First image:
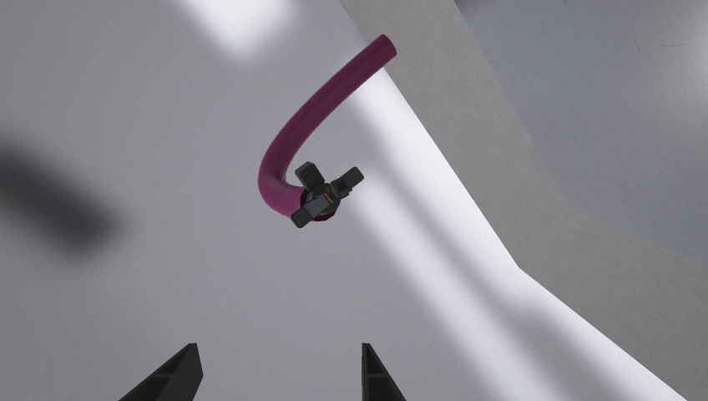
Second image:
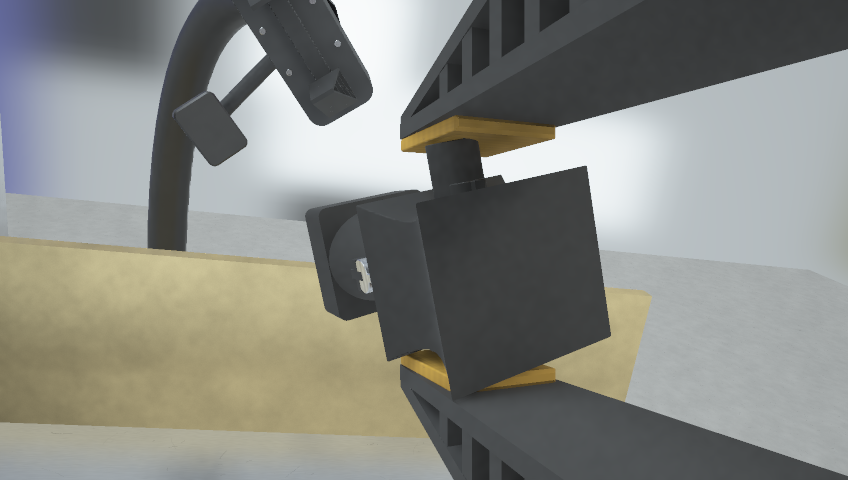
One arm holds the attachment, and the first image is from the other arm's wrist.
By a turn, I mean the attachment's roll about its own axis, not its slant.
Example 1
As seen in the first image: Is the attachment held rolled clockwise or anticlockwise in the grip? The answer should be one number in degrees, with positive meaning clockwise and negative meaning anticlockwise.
13
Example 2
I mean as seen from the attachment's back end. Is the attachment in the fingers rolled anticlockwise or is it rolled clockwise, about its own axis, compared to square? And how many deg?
anticlockwise, 13°
